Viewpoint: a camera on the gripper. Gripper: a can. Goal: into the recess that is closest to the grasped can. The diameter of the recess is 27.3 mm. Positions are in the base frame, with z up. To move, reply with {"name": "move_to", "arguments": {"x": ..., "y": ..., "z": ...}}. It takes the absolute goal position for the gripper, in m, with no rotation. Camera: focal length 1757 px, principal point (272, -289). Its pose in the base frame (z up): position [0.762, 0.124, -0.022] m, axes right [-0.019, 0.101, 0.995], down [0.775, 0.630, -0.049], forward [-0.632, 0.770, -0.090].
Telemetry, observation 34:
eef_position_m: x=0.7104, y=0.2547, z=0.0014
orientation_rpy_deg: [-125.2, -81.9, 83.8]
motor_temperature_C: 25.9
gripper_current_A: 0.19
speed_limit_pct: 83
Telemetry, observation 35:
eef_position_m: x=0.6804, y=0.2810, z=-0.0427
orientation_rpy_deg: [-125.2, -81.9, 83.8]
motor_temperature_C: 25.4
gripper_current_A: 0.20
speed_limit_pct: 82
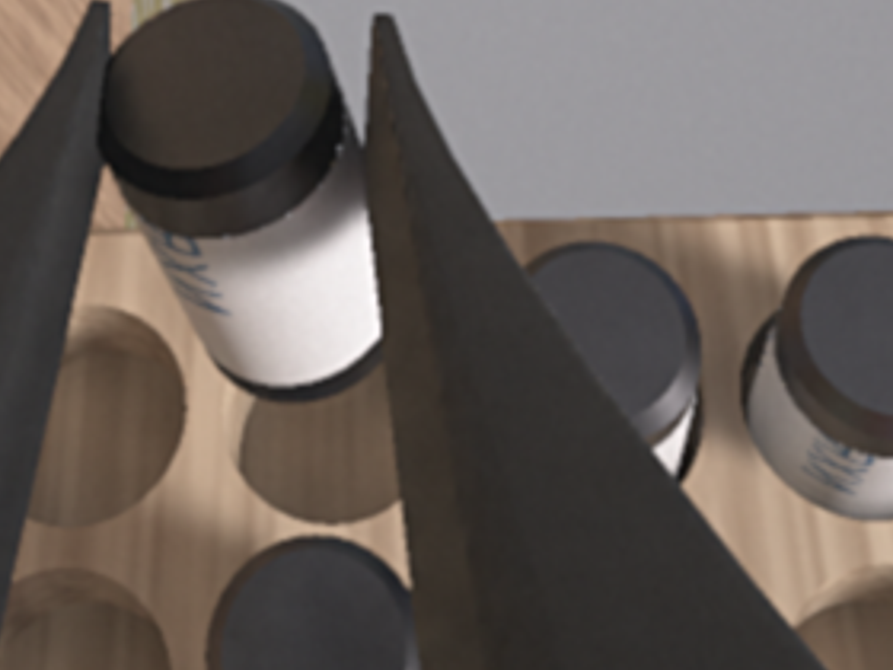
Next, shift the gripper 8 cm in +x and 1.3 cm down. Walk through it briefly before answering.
Now at x=0.6804, y=0.2810, z=-0.0427
Move by x=0.0800, y=0.0000, z=-0.0130
x: 0.6804 + 0.0800 = 0.7604
y: 0.2810 + 0.0000 = 0.2810
z: -0.0427 - 0.0130 = -0.0557
So: {"name": "move_to", "arguments": {"x": 0.7604, "y": 0.2810, "z": -0.0557}}
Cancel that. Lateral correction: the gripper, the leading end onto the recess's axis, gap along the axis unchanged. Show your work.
Now at x=0.6804, y=0.2810, z=-0.0427
Move by x=-0.0014, y=0.0000, z=-0.0002
x: 0.6804 - 0.0014 = 0.6790
y: 0.2810 + 0.0000 = 0.2810
z: -0.0427 - 0.0002 = -0.0429
So: {"name": "move_to", "arguments": {"x": 0.6790, "y": 0.2810, "z": -0.0429}}
